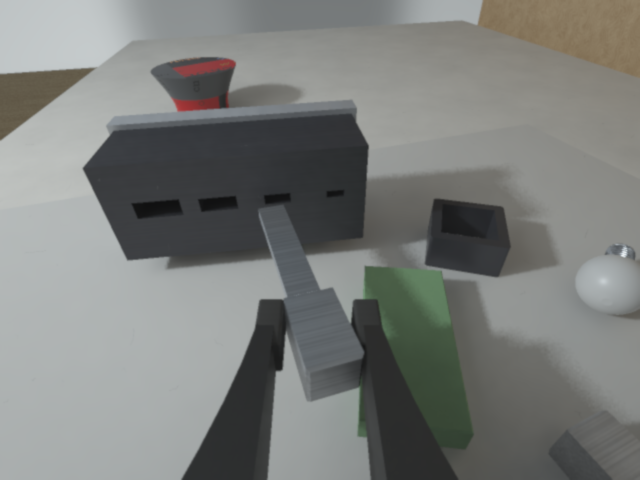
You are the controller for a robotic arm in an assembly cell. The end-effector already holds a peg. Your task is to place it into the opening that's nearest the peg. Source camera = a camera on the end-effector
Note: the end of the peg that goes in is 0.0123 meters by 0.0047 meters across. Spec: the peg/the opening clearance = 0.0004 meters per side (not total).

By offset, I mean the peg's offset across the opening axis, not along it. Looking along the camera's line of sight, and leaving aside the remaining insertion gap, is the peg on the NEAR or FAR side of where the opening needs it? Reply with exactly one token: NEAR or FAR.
FAR
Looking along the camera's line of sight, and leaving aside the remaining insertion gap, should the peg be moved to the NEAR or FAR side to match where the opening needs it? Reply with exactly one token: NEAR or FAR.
NEAR
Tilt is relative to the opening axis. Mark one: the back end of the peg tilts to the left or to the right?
right
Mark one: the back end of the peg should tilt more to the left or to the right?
left
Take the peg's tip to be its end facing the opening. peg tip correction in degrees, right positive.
10
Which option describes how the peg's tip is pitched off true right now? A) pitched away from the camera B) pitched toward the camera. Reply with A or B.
A
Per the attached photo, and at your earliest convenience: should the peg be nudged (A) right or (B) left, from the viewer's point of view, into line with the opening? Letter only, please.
A
